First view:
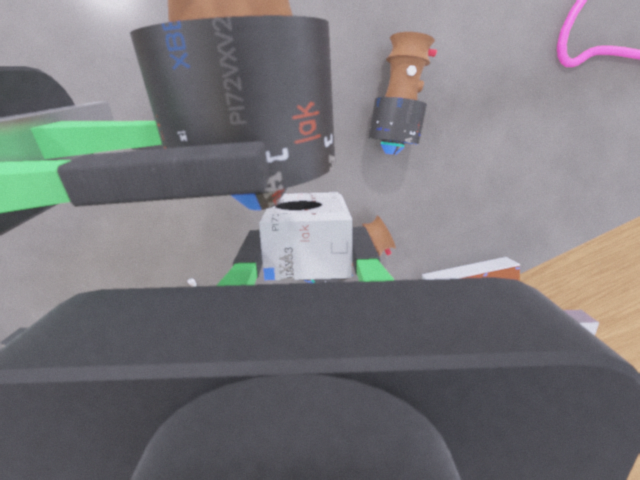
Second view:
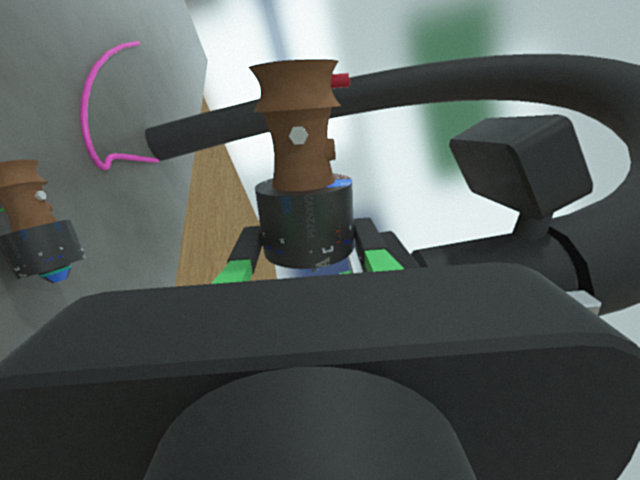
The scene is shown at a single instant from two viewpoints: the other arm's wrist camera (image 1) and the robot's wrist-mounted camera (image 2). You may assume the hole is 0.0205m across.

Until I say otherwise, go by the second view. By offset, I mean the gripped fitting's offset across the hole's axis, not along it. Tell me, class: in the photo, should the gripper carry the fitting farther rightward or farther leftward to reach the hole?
It should carry it farther leftward.
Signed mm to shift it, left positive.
46.8 mm
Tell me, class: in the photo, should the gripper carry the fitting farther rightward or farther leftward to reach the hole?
It should carry it farther leftward.
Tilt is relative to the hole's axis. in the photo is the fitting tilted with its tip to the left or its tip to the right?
left
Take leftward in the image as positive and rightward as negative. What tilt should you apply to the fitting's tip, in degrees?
-8°
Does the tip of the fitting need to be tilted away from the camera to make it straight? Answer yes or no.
no
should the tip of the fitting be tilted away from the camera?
no
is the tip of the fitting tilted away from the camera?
yes
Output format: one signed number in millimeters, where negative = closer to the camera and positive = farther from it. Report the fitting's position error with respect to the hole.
-20.9
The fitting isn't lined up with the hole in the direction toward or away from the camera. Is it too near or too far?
Too near
